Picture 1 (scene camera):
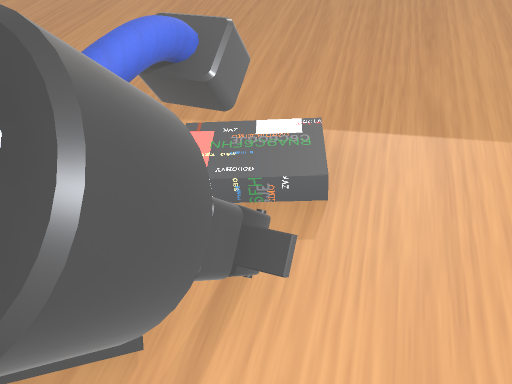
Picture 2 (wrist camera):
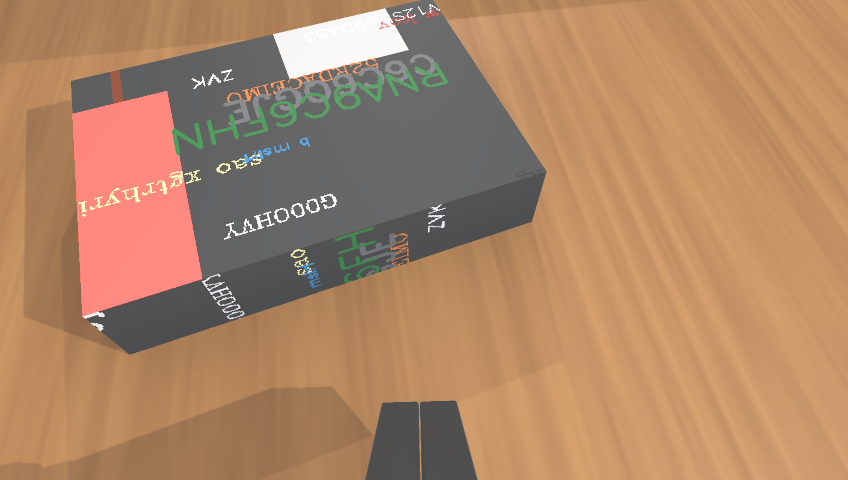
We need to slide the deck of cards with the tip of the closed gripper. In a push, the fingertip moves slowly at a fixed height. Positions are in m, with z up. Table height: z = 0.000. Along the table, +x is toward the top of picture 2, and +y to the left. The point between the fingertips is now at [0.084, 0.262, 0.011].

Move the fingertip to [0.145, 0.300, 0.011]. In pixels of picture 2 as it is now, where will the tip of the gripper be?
[258, 185]

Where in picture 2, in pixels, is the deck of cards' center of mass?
[301, 151]

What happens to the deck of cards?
It slides, and turns clockwise by about 25° (seen from above).
